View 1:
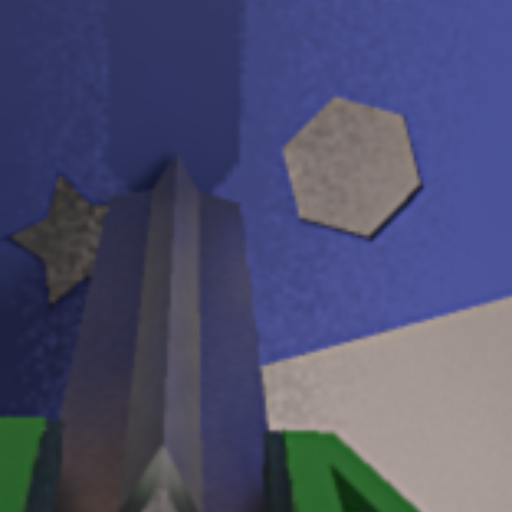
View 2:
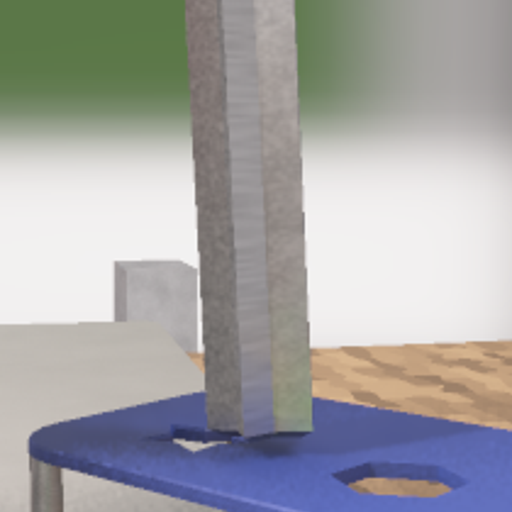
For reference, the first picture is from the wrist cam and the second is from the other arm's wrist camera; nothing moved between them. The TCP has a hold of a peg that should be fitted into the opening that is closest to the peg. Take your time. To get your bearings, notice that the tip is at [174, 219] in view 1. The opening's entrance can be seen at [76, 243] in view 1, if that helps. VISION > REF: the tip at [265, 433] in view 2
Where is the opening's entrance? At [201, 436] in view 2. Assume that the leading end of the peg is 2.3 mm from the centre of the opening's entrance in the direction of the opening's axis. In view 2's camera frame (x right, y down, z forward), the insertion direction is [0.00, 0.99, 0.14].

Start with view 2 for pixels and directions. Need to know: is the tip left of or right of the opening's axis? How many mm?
right, 9.7 mm
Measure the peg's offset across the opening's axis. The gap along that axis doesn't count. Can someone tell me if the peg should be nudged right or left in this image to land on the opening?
It should be nudged left.
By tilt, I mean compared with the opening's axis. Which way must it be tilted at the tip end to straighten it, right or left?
left
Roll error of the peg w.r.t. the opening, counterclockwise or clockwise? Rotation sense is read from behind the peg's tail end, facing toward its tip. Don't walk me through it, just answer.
clockwise
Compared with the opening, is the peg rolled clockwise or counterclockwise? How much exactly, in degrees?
clockwise, 16.7°
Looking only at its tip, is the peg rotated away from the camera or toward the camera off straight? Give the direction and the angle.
Toward the camera, 2.5°
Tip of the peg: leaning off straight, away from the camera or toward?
Toward
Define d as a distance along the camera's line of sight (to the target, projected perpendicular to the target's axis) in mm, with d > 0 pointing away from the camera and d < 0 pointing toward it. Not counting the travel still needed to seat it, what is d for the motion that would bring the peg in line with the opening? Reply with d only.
7.9
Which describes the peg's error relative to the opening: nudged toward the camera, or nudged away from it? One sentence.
It's nudged toward the camera.
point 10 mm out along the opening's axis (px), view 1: [75, 267]
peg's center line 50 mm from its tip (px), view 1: [166, 373]
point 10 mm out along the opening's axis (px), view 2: [201, 371]
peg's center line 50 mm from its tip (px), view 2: [249, 86]
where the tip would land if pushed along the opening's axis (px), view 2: [265, 449]
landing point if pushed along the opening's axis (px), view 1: [173, 214]
